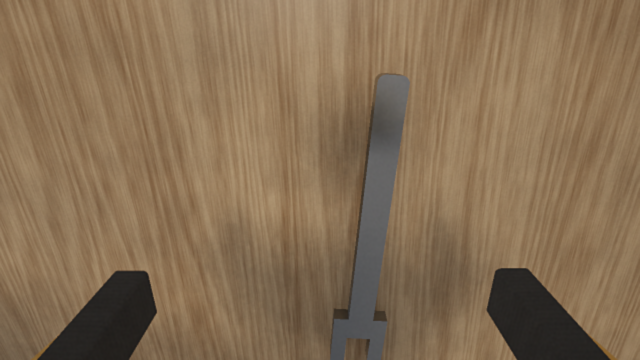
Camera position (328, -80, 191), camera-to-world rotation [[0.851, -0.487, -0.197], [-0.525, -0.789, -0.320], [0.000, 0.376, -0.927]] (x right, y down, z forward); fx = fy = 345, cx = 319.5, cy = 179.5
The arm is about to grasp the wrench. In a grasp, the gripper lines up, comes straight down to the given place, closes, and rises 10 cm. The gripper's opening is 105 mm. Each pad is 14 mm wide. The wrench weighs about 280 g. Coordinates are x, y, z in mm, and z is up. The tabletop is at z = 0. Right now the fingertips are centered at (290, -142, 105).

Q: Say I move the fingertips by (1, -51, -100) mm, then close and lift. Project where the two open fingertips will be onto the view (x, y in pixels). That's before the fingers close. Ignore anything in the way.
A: (280, 239) and (448, 238)

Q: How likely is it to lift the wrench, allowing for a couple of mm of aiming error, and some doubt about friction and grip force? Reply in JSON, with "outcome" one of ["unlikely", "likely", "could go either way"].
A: {"outcome": "likely"}
